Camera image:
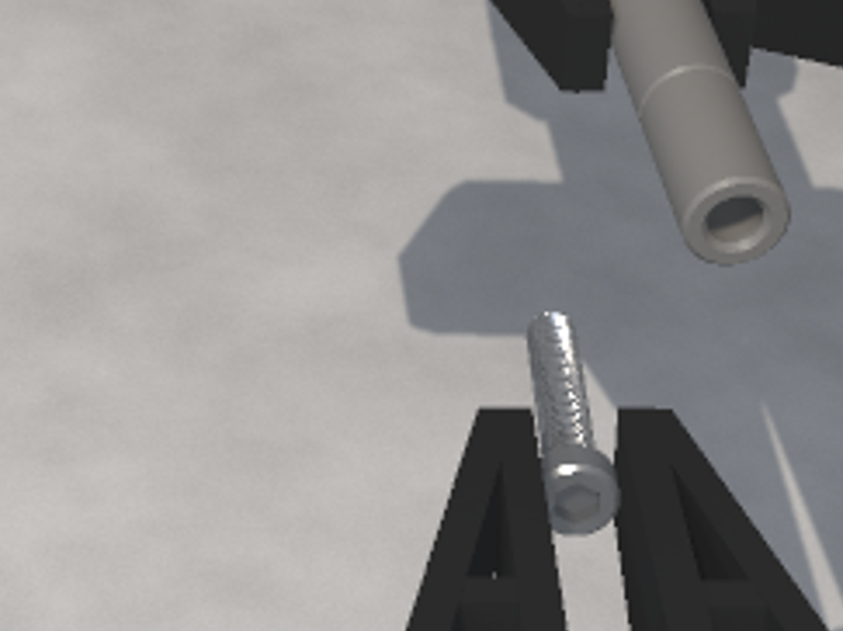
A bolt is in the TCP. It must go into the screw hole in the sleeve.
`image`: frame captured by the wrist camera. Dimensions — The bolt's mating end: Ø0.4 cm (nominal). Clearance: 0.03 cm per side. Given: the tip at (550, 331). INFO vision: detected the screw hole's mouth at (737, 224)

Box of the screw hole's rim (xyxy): [708, 201, 765, 247]
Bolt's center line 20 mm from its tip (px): (572, 474)
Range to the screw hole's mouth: 20.1 cm
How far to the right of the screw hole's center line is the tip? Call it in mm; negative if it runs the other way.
-16.5
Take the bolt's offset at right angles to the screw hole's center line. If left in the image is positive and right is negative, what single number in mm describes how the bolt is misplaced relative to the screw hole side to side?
+16.5 mm
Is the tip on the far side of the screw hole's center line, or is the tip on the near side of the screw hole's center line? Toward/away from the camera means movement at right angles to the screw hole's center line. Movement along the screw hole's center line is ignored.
Far side
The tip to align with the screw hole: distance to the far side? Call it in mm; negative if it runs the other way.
-2.1
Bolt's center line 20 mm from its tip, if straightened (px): (600, 506)
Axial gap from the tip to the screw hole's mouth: 2.8 mm
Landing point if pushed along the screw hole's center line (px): (544, 309)
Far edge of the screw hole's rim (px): (743, 245)
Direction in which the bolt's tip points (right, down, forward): [0.03, -0.46, 0.88]
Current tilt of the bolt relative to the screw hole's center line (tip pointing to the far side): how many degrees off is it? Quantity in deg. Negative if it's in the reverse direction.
+10
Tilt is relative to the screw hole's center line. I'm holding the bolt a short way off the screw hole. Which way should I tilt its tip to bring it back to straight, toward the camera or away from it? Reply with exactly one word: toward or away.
toward
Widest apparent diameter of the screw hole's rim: 58 px
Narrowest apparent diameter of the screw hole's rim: 44 px
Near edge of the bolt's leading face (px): (543, 311)
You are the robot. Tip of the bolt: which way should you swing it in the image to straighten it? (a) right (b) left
b
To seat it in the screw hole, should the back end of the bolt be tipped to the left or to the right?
right
